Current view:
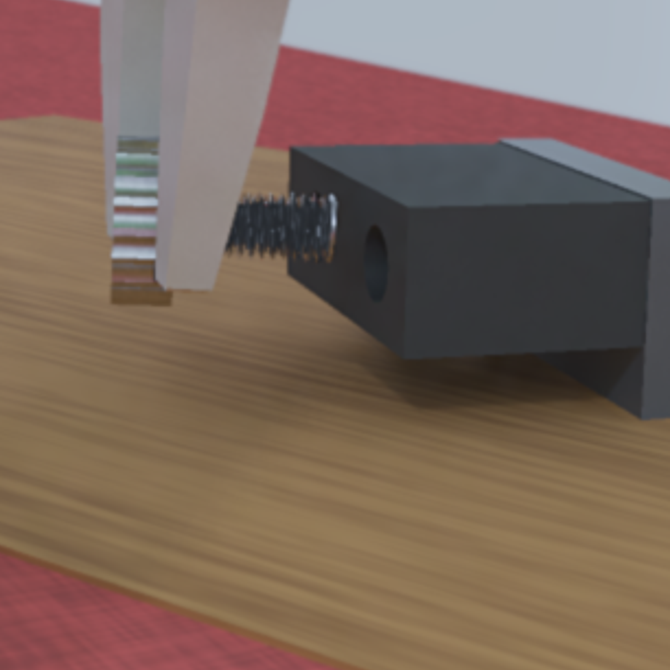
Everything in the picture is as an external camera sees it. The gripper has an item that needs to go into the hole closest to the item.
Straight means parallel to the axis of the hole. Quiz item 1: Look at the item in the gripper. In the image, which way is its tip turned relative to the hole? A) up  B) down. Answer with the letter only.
B
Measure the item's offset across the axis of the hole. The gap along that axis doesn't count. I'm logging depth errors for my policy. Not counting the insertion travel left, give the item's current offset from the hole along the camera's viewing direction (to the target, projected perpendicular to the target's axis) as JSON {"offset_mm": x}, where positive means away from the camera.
{"offset_mm": 5}
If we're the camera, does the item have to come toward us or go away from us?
toward us
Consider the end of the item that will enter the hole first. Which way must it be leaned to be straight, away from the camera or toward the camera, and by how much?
Away from the camera, 11°
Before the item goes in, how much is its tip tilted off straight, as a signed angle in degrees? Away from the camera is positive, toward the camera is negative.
-11°
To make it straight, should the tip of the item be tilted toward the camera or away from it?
The tip should be tilted 11° away from the camera.
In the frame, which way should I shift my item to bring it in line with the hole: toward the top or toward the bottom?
bottom
